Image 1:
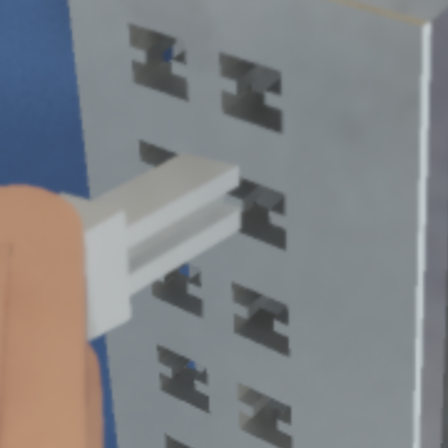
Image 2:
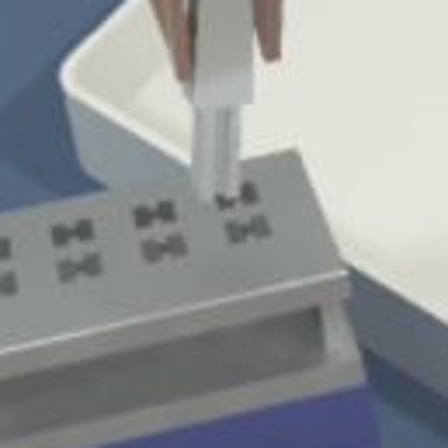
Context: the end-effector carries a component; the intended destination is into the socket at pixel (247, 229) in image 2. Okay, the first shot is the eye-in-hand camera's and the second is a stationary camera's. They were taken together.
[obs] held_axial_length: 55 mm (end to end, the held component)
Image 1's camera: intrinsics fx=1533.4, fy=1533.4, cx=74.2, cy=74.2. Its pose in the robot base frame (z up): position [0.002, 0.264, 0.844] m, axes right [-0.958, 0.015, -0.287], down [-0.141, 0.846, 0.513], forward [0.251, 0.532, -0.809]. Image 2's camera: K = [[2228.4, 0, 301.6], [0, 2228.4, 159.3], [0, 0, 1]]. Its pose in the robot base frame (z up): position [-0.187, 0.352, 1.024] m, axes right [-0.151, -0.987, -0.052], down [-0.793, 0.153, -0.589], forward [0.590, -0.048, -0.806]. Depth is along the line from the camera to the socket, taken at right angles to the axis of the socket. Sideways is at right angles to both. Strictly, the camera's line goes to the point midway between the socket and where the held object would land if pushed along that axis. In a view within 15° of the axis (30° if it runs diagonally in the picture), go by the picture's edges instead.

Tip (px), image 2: [214, 191]
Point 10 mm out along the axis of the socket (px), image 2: [238, 178]
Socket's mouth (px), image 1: [250, 92]

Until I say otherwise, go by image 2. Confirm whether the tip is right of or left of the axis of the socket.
Left

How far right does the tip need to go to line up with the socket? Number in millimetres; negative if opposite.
4
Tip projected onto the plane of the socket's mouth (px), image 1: [274, 138]
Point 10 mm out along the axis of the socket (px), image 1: [189, 141]
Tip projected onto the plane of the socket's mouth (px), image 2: [224, 243]

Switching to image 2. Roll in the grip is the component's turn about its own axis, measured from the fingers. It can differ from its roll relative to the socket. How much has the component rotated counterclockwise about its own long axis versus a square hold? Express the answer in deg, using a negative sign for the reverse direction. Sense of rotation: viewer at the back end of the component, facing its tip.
6.7
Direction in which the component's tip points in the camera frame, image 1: [0.65, -0.28, 0.71]
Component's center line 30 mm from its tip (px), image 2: [219, 23]
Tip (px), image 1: [213, 189]

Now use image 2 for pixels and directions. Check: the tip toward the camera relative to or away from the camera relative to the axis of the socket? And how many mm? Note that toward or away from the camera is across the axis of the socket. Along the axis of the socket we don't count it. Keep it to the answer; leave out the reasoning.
Toward, 3 mm

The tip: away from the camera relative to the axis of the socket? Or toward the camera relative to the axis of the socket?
Toward

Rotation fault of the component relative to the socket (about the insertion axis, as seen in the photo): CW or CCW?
CCW

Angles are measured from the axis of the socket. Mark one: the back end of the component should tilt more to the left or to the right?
left

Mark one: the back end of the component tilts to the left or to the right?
right
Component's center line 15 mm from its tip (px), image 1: [111, 246]
